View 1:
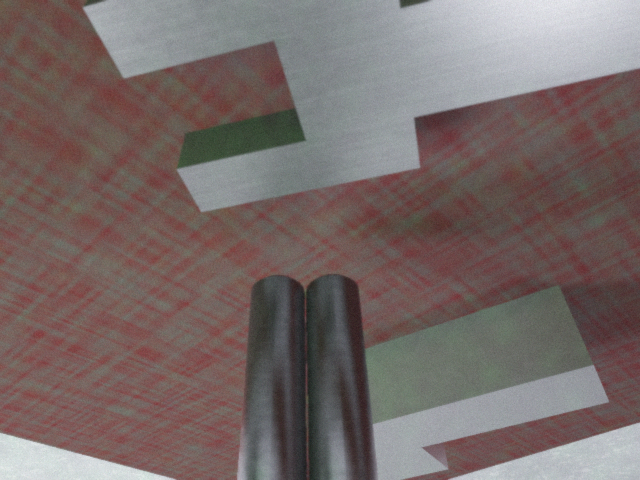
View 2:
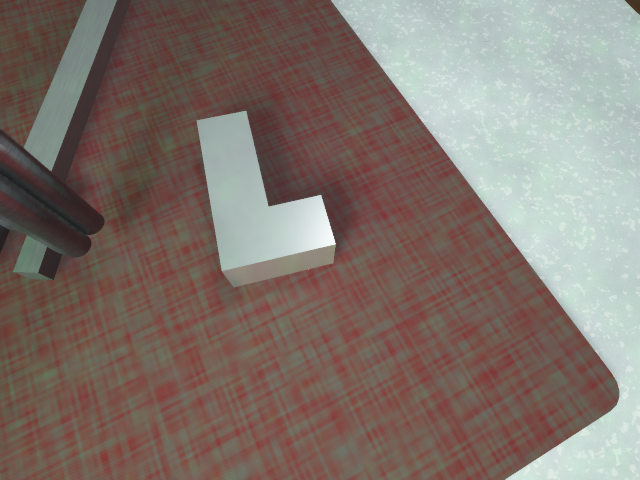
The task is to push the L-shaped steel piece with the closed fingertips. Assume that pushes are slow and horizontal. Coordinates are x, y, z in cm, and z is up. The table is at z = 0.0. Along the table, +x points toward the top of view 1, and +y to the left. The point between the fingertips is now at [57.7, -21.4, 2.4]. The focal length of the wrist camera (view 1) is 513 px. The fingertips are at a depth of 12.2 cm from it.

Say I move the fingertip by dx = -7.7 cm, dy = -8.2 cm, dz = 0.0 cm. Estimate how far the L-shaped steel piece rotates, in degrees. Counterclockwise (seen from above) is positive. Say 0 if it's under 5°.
-52

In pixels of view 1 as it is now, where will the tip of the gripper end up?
[545, 421]

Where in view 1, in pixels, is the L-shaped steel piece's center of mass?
[433, 395]

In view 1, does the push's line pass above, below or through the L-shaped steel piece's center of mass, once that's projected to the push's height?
Above it
